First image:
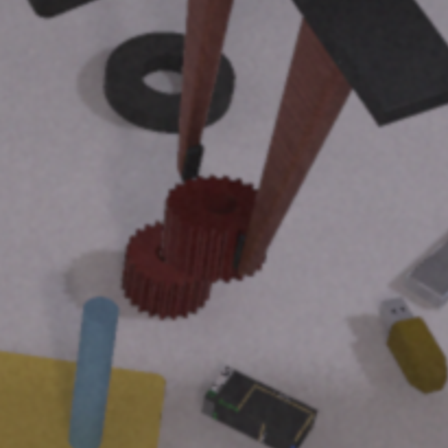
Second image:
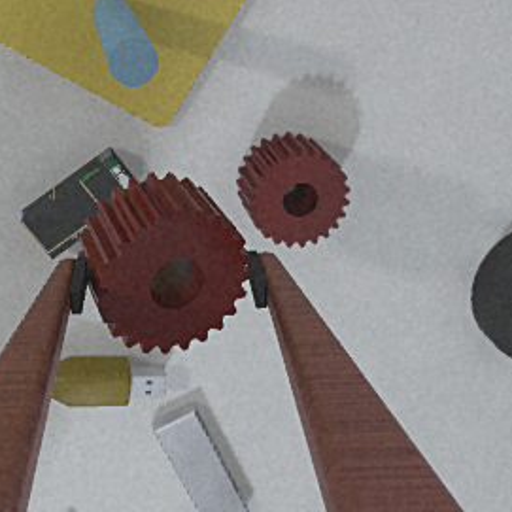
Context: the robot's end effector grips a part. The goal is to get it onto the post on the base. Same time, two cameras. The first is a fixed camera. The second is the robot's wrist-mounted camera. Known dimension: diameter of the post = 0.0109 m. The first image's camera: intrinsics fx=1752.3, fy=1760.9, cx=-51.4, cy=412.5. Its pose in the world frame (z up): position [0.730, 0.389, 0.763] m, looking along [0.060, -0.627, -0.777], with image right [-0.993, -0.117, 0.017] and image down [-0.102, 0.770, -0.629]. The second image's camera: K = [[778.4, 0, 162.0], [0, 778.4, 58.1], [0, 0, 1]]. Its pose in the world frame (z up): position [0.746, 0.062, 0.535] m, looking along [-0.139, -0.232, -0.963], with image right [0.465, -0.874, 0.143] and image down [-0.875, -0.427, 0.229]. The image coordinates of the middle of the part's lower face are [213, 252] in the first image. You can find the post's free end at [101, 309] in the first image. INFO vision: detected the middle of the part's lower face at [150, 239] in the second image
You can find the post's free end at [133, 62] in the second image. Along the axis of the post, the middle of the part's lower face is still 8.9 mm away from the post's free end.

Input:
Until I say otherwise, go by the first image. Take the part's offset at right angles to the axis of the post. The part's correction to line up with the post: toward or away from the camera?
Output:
Toward

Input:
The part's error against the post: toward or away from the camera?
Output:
Away

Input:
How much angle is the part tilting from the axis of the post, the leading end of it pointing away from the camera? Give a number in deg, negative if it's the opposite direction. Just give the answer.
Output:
-11

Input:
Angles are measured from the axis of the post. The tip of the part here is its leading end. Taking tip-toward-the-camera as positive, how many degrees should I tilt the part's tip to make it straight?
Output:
-11 degrees

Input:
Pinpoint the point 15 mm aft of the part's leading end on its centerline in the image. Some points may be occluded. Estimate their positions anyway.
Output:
[218, 211]

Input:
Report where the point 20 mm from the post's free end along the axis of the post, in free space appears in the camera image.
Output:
[106, 263]

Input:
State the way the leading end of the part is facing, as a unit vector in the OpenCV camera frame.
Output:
[-0.02, 0.77, 0.64]

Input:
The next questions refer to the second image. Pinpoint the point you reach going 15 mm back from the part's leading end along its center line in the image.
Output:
[172, 276]

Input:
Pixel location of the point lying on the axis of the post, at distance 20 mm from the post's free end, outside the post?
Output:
[144, 86]

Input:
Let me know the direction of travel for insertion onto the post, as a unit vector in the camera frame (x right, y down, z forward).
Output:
[-0.14, -0.23, 0.96]

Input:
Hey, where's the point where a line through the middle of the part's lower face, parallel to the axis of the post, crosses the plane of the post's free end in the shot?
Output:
[145, 222]

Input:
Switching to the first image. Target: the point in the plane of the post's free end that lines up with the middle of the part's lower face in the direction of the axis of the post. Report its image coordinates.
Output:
[209, 273]

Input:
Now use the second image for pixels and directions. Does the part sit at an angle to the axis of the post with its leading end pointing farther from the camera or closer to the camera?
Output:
Closer

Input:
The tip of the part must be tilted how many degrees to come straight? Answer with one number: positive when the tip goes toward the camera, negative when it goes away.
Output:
-7°

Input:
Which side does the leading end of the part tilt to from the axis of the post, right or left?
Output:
Left

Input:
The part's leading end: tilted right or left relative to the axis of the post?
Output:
Left
